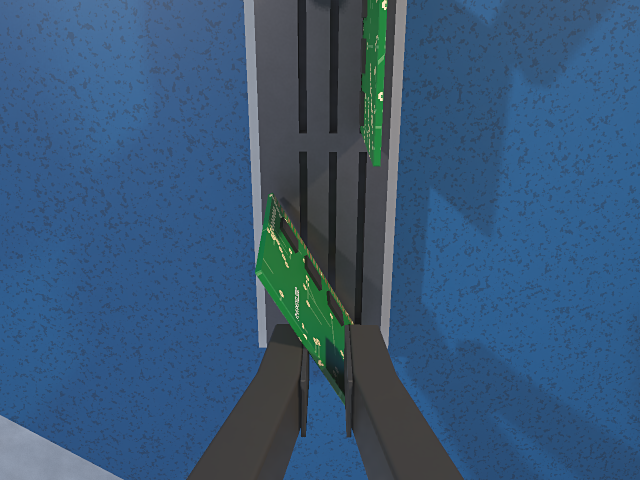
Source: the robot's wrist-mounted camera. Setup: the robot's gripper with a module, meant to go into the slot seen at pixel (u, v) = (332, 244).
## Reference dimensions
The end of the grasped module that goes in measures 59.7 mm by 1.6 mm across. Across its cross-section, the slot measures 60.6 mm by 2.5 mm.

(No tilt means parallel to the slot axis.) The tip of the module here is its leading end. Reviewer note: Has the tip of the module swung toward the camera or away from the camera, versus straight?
The tip has swung 3° toward the camera.
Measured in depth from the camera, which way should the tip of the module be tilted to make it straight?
Away from the camera
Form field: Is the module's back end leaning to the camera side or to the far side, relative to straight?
The back end leans 3° to the far side.
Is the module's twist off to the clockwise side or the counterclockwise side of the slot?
counterclockwise
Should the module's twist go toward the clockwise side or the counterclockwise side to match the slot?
clockwise
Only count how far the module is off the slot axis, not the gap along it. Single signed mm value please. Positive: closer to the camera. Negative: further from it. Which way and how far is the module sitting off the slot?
-7.8
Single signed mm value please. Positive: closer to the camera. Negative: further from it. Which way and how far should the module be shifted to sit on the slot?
7.8
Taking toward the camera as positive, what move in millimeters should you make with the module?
7.8 mm
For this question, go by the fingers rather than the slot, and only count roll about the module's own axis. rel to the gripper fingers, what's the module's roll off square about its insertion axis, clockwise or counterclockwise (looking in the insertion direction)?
counterclockwise
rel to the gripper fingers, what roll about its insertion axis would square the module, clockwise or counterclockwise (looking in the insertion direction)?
clockwise
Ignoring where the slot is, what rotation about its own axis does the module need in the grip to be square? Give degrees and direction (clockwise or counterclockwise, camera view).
29° clockwise
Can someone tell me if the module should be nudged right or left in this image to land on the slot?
It should be nudged right.
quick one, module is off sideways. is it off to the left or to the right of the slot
to the left
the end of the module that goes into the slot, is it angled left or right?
left
